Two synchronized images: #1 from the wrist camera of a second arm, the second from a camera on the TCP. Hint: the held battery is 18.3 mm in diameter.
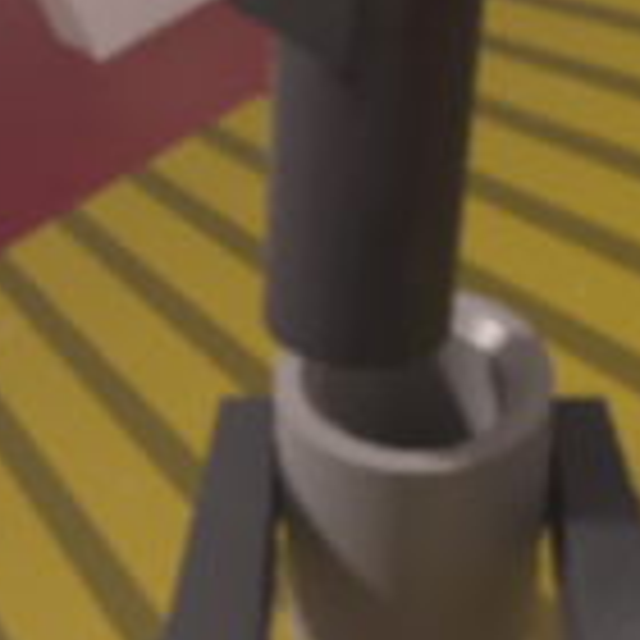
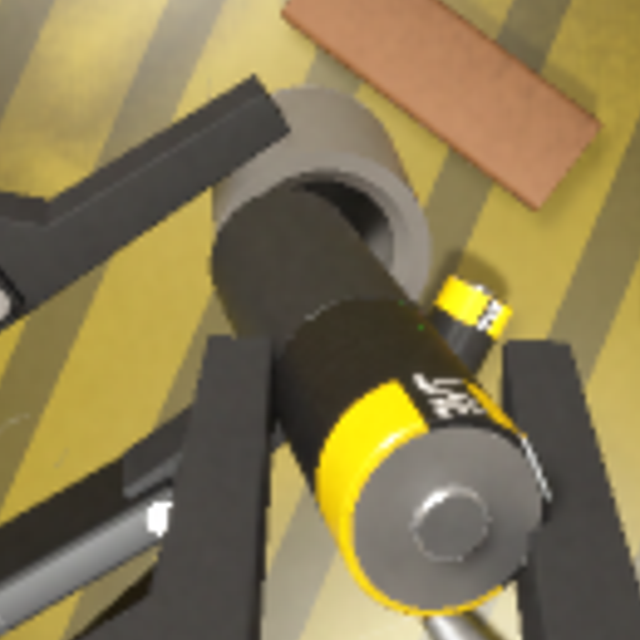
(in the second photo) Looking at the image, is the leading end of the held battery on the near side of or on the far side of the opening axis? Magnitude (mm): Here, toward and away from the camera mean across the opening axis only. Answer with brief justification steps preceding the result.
The second photo: tip at [282, 259], opening at [323, 255]
The first photo: tip at [356, 321], opening at [413, 371]
Let g be the gap along the axis, d the offset away from the second photo's camera, and s the offset to the right in the second photo
s ≈ -5.1 mm
In the second photo it looks -0.6 mm out along the axis: 0.36 g + 0.93 d + 0.03 s = -0.6
In the first photo it looks 4.6 mm out along the axis: 0.76 g - 0.24 d + 0.6 s = 4.6
Solving: g = 8.8 mm, d = -3.9 mm
Answer: Near side, 3.9 mm
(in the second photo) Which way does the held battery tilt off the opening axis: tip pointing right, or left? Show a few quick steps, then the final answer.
Tip at [282, 259]
50 mm back along its center line: [397, 439]
If it were straight, that would be at [312, 454]
The difference has a component of 86.1 px right
At about 10.93 px/mm, that's 86.1 / 10.93 = 7.9 mm
Its rear end leans asin(7.9 / 50) = 9° that way, so its tip points left
Answer: Left
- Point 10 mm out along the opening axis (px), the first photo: [414, 291]
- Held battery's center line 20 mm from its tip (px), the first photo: [370, 128]
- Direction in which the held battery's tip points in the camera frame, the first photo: [-0.06, 0.92, 0.40]
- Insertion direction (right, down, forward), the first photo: [0.01, 0.85, 0.52]
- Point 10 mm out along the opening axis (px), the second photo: [329, 284]
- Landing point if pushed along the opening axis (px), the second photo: [279, 235]
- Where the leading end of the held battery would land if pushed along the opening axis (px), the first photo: [358, 392]
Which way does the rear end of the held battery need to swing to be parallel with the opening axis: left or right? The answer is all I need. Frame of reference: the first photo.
Left
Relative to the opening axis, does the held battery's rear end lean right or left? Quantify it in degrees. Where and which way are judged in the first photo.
Right, 4°
